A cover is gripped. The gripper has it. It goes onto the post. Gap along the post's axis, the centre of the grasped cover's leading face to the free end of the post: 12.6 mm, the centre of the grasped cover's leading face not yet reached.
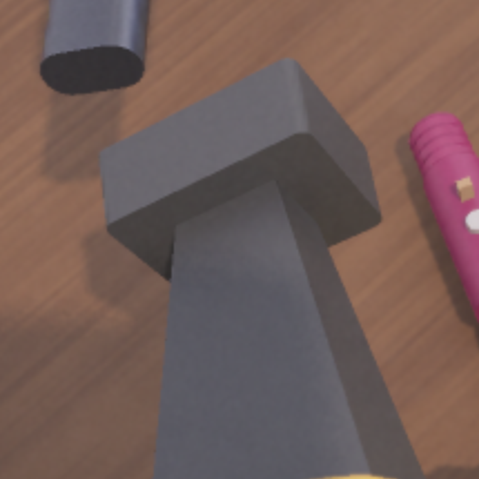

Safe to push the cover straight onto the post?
No. Swing the cover's rear end 10° to the left, pivoting on its leading end. Roll it 15° clockwise, as seen from its rear end. Move the cover 16.4 mm to the left and 3.7 mm further from the camera. Then guide it straight on.
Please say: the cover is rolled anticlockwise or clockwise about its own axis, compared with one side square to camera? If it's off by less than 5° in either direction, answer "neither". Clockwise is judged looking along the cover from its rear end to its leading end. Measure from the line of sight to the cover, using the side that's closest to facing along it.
Anticlockwise
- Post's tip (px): (92, 70)
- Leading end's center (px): (235, 151)
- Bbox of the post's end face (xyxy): [39, 45, 143, 95]
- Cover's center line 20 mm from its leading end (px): (261, 304)
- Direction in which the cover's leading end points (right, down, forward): [-0.17, -0.88, 0.44]
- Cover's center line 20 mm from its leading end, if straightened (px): (228, 304)
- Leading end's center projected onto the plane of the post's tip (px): (239, 65)
